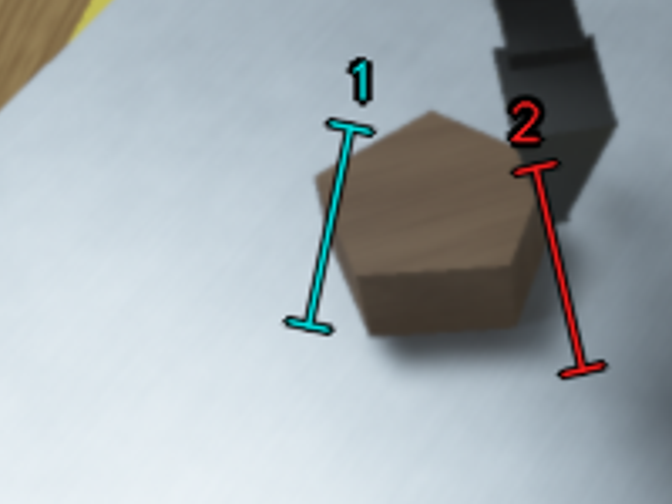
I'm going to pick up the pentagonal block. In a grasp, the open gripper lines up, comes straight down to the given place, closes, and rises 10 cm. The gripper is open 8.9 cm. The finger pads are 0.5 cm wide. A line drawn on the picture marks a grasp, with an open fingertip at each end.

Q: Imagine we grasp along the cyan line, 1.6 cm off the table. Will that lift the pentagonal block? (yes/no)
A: no
